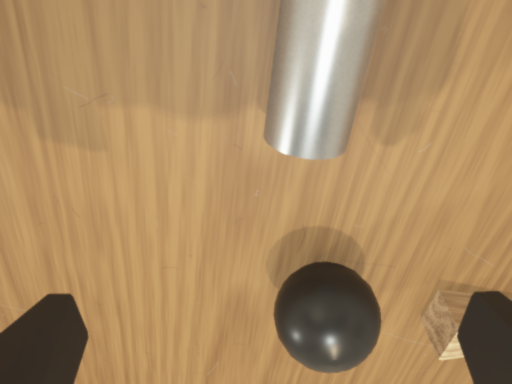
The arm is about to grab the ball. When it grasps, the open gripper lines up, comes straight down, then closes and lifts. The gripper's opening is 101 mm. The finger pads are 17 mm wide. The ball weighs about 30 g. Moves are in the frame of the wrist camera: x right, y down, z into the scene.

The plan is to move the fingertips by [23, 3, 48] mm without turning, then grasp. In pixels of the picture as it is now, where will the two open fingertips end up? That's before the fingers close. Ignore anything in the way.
[196, 281] and [455, 279]

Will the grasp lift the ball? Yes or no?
No
